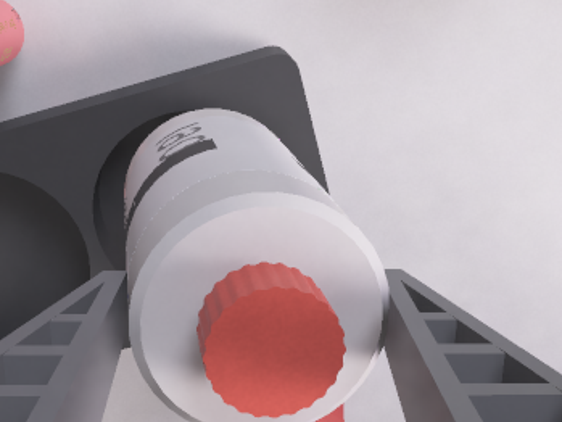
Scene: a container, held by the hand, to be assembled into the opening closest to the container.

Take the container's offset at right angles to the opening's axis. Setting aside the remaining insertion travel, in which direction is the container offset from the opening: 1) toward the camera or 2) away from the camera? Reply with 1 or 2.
1
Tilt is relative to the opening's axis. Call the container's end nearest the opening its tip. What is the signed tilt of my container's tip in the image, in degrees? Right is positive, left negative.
-5°
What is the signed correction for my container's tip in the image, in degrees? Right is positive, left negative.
5°
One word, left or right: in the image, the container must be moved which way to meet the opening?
left
